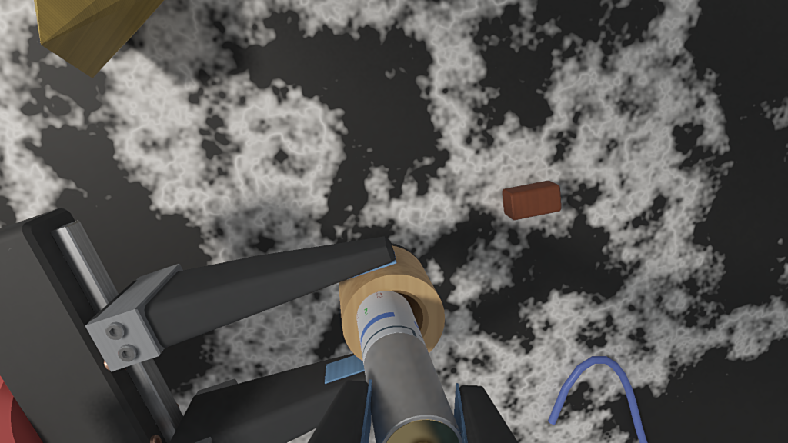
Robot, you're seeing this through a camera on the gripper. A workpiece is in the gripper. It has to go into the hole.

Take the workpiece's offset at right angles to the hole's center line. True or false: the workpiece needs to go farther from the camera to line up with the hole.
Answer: True
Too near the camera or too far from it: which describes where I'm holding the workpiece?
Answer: Too near the camera.
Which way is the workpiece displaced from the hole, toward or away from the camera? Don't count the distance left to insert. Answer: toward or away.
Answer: toward
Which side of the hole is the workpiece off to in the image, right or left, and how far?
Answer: Left, 3 mm
